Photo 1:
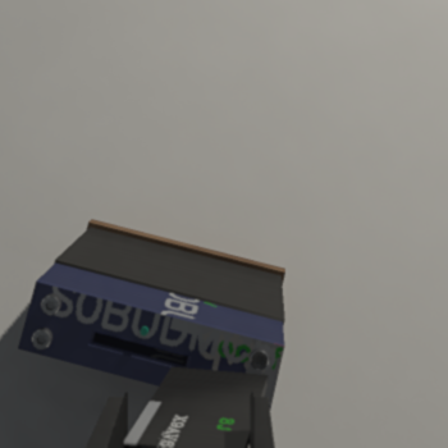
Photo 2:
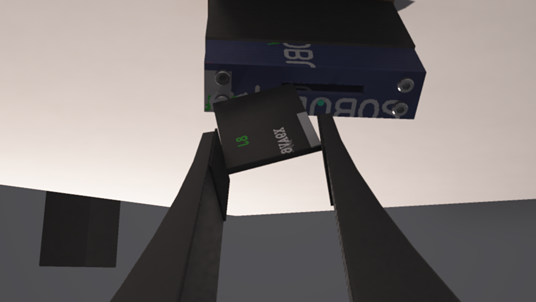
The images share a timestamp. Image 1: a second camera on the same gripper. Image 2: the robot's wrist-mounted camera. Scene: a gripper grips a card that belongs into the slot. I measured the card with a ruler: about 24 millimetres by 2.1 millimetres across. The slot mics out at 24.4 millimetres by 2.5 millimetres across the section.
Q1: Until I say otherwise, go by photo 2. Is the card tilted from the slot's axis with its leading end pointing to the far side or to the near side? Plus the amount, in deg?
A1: 1° to the far side
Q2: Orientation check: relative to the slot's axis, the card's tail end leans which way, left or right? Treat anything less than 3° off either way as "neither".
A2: right
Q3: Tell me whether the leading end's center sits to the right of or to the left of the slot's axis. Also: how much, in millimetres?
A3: 20 mm left
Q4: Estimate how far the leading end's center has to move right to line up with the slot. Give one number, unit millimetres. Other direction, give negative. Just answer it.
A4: 20
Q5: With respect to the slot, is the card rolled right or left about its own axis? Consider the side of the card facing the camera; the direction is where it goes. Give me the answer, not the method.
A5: left
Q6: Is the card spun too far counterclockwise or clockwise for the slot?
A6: Counterclockwise
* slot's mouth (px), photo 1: [139, 350]
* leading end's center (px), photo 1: [219, 375]
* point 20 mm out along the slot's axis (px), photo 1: [121, 391]
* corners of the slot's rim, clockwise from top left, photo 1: [94, 333], [187, 357], [185, 367], [91, 343]
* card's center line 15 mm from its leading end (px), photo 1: [203, 407]
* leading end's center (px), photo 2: [253, 95]
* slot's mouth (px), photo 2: [322, 88]
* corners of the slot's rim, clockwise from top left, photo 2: [282, 83], [363, 86], [362, 94], [281, 90]
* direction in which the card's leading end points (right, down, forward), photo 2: [-0.19, -0.57, 0.80]
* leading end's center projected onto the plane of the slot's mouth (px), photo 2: [253, 88]
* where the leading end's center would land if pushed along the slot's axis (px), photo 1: [220, 367]
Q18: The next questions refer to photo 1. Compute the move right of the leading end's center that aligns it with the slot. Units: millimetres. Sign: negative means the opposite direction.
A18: -21
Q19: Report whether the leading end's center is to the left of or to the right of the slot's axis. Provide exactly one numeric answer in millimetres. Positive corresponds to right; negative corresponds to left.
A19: 21
